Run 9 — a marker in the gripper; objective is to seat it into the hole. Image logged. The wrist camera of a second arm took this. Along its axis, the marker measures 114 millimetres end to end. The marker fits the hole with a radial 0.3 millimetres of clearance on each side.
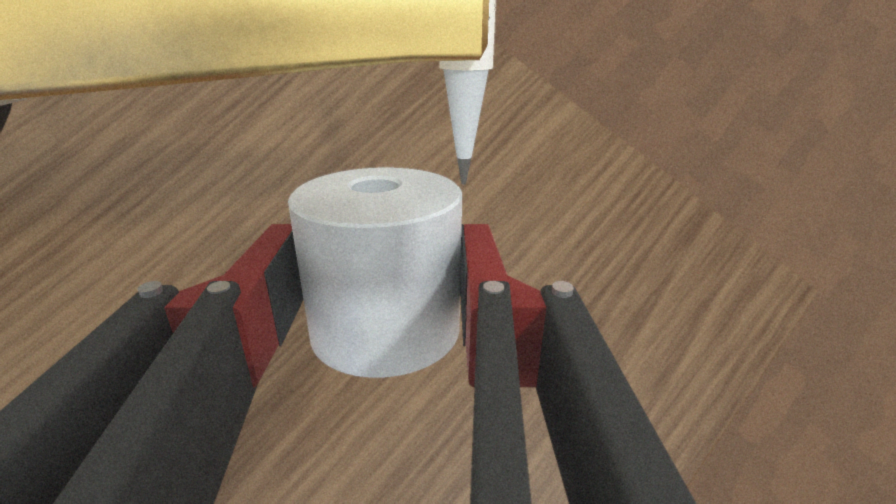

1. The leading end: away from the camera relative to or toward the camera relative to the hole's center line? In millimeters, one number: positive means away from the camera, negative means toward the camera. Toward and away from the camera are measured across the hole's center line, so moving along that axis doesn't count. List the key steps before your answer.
Leading end at [463, 183], hole at [375, 183]
Gap along the axis ≈ 1.3 mm
Pushed straight in, it lands at [463, 188]
Its miss has a component of 5.8 px toward the camera
Scale that way ≈ 1.09 px/mm
Offset = 5.8 / 1.09 = 5.3 mm
Answer: -5.3
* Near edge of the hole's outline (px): [373, 191]
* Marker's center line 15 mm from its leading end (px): [464, 131]
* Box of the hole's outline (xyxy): [350, 176, 399, 191]
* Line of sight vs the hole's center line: 72°
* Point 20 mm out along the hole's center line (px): [370, 114]
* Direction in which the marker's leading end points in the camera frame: [0.00, 0.89, 0.45]
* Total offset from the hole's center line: 26.5 mm
